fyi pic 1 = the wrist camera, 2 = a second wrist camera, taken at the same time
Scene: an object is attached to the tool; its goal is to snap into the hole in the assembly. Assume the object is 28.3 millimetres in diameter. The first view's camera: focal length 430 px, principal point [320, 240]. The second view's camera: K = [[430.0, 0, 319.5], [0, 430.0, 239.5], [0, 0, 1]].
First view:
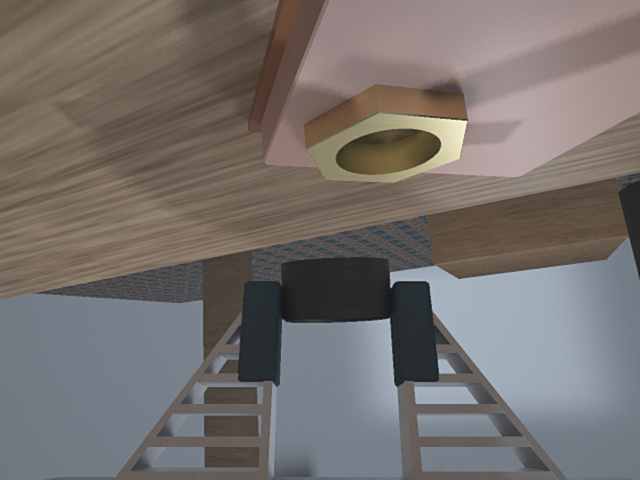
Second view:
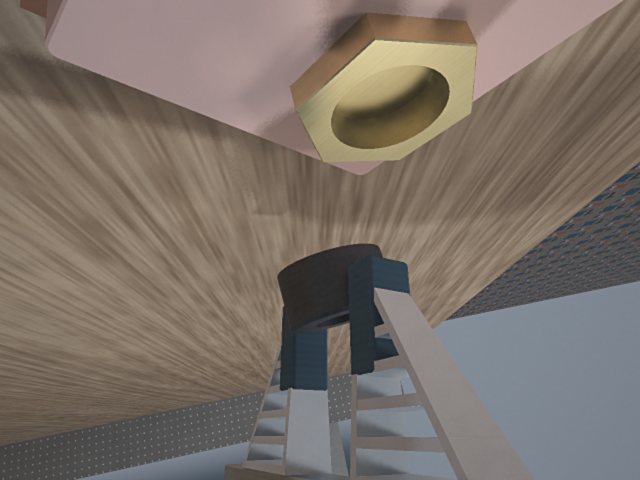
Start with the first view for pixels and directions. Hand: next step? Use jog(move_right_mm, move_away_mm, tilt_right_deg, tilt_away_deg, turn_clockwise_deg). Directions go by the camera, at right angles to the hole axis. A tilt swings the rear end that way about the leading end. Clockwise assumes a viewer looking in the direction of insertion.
jog(18.4, 20.2, 3, -6, 0)
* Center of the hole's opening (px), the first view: [387, 154]
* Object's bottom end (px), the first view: [334, 262]
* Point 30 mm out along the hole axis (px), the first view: [398, 244]
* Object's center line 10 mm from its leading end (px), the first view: [336, 301]
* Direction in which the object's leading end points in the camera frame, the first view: [-0.04, -0.99, 0.14]
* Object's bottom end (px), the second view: [328, 264]
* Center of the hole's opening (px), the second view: [389, 112]
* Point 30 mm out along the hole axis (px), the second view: [420, 204]
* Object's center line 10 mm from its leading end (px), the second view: [339, 300]
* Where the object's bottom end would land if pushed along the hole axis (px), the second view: [303, 148]
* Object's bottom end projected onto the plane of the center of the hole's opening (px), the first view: [323, 132]
